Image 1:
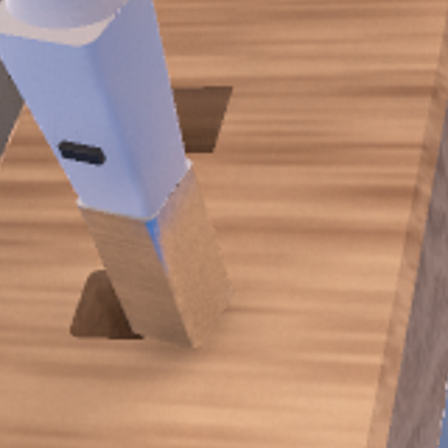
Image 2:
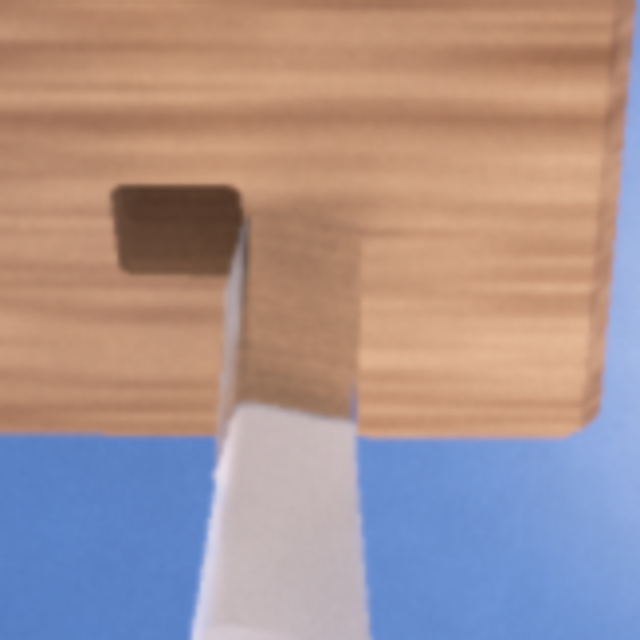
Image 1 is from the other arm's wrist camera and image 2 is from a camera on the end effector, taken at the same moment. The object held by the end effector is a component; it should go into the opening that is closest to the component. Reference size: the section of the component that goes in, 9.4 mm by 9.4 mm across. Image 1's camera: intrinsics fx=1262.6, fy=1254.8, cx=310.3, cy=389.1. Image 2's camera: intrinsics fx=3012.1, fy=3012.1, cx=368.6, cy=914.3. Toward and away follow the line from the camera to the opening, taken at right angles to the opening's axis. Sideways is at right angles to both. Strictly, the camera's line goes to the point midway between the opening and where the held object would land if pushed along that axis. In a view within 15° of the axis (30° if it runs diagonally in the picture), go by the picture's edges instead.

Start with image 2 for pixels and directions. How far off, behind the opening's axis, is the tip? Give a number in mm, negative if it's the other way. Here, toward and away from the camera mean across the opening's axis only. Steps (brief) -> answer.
Image 2: tip at (293, 261), opening at (179, 230)
Image 1: tip at (183, 312), opening at (118, 304)
Let g be the gap along the axis, d the offset away from image 2's camera, and s the offset to the right in image 2
s ≈ 9.1 mm
In image 2 it looks 1.6 mm out along the axis: 0.73 g + 0.69 d - 0.02 s = 1.6
In image 1 it looks -4.1 mm out along the axis: 0.68 g - 0.56 d - 0.48 s = -4.1
Solving: g = 1.3 mm, d = 1.2 mm
Answer: +1.2
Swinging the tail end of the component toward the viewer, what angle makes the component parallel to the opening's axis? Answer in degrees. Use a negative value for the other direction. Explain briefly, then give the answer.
Tip at (293, 261)
30 mm back along its center line: (281, 550)
If it were straight, that would be at (281, 566)
The difference has a component of 15.3 px toward the viewer
At about 8.36 px/mm, that's 15.3 / 8.36 = 1.8 mm
Its tail end leans asin(1.8 / 30) = 3° that way, so its tip points away from the viewer
Answer: -3
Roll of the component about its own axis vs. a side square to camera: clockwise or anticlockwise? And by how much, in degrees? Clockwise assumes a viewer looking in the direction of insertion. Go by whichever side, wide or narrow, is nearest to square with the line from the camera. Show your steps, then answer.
Across its tip, its midline runs from (238, 251) to (348, 272)
Square to the camera, that would run from (237, 258) to (350, 264)
So it's rolled about 11° clockwise
Answer: 11° clockwise
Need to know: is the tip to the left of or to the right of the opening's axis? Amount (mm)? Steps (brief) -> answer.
Tip at (293, 261), opening at (179, 230)
Gap along the axis ≈ 1.4 mm
Pushed straight in, it lands at (294, 248)
Its miss has a component of 116.1 px to the right
Scale that way ≈ 12.73 px/mm
Offset = 116.1 / 12.73 = 9.1 mm
Answer: 9.1 mm right
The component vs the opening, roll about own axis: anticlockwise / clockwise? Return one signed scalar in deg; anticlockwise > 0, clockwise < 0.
-14
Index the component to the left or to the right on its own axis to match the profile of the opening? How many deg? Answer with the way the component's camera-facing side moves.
14° left
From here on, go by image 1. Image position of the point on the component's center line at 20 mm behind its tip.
(135, 185)
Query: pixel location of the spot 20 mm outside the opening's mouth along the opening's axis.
(60, 188)
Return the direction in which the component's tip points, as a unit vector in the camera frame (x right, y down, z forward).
[0.17, 0.61, 0.78]
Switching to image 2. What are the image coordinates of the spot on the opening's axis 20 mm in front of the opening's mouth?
(166, 428)
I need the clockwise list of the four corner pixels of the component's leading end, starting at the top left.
(249, 209), (362, 231), (336, 312), (227, 291)
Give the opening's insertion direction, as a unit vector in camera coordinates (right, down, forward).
[0.02, -0.86, 0.51]
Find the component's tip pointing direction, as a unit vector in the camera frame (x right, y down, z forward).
[0.02, -0.83, 0.56]
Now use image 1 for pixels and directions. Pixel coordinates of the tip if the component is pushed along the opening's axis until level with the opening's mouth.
(186, 320)
